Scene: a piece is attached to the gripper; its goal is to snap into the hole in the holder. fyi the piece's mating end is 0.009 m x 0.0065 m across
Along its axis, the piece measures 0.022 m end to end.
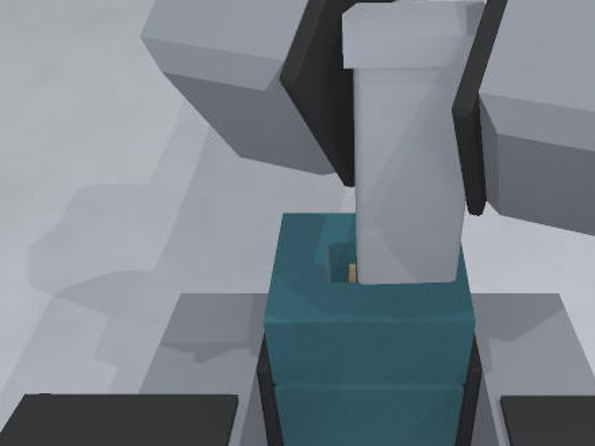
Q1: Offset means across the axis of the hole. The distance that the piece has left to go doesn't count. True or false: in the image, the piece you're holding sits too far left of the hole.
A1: False
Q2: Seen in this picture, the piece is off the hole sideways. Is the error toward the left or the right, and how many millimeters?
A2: Toward the right, 3.6 mm
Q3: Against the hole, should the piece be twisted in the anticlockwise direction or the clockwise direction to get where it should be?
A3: clockwise
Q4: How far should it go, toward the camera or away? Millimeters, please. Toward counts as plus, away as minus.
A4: -9.1 mm
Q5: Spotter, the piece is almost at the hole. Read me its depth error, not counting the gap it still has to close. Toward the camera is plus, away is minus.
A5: +9.1 mm
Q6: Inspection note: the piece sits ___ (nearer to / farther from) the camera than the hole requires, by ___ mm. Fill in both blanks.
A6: Nearer to, 9.1 mm
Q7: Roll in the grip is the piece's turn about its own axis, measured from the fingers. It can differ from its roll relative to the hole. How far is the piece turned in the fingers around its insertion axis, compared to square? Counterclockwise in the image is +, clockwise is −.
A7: 25°
